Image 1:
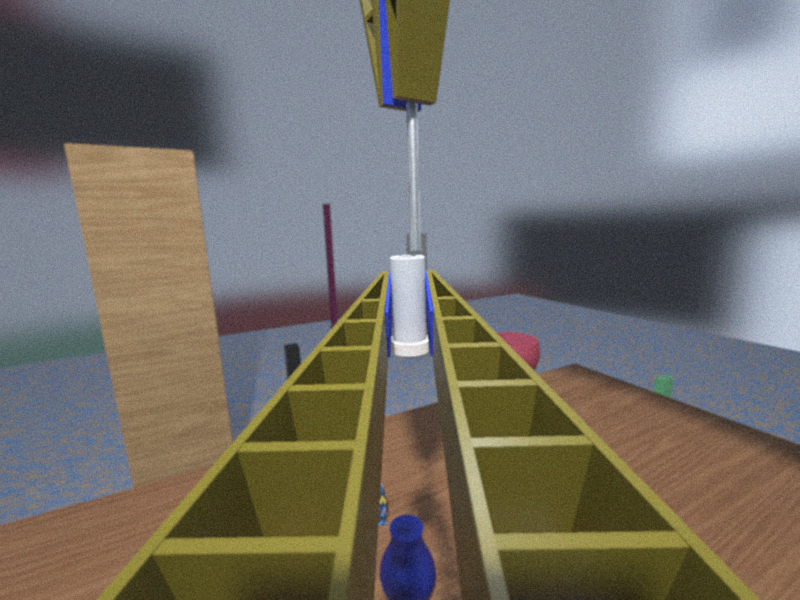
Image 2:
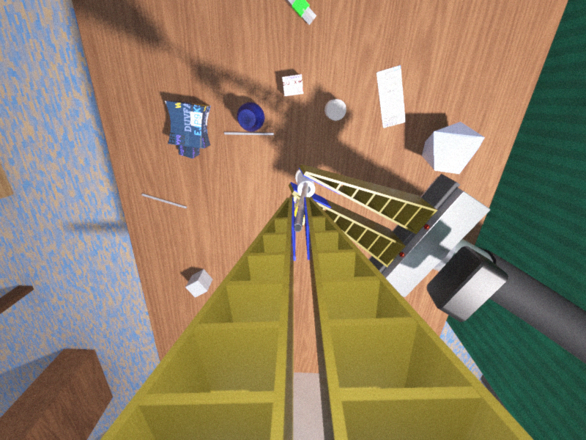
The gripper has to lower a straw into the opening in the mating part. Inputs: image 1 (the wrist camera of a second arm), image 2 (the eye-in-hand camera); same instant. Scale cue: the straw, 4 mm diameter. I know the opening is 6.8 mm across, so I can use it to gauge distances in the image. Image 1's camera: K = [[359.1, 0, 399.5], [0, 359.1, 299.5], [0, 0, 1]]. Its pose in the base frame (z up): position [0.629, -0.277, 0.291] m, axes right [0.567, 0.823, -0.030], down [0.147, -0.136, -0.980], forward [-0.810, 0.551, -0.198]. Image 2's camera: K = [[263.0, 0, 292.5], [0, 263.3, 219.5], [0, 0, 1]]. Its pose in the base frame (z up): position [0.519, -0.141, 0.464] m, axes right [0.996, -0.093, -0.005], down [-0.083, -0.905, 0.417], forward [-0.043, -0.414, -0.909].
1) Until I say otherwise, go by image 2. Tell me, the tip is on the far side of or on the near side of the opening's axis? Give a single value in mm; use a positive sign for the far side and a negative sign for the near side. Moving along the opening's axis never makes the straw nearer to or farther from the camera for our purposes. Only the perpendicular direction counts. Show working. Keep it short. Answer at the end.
Image 2: tip at (305, 185), opening at (306, 189)
Image 1: tip at (415, 250), opening at (407, 256)
Let g be the gap along the axis, d the offset away from image 2's camera, and s the offset to the right in image 2
s ≈ 0.1 mm
In image 2 it looks -3.2 mm out along the axis: 0.32 g + 0.95 d = -3.2
In image 1 it looks 2.1 mm out along the axis: 1.0 g - 0.05 d - 0.06 s = 2.1
Solving: g = 1.9 mm, d = -4.0 mm
=> -4.0
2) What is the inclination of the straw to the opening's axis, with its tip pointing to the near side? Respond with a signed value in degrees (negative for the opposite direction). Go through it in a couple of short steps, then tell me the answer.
Tip at (305, 185)
50 mm back along its center line: (301, 208)
If it were straight, that would be at (309, 212)
The difference has a component of 5.3 px to the near side
At about 1.7 px/mm, that's 5.3 / 1.7 = 3.1 mm
Its rear end leans asin(3.1 / 50) = 4° that way, so its tip points to the far side
=> -4
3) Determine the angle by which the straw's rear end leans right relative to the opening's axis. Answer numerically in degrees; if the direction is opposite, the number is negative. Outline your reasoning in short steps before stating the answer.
Tip at (305, 185)
50 mm back along its center line: (301, 208)
If it were straight, that would be at (309, 212)
The difference has a component of 7.3 px left
At about 1.85 px/mm, that's 7.3 / 1.85 = 3.9 mm
Its rear end leans asin(3.9 / 50) = 4° that way, so its tip points right
=> -4
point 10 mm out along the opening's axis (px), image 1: (406, 228)
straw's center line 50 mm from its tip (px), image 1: (411, 108)
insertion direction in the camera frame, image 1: [0.03, 0.98, 0.20]
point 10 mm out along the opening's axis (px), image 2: (306, 194)
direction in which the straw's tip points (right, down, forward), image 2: [0.09, -0.37, 0.92]
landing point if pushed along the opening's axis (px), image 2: (305, 184)
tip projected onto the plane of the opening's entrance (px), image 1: (416, 255)
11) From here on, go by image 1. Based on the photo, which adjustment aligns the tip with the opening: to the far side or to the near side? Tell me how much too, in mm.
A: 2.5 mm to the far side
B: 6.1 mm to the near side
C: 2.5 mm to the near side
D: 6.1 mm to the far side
C
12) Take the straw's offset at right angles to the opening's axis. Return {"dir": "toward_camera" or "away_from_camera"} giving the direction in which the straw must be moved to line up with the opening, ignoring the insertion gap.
{"dir": "toward_camera"}
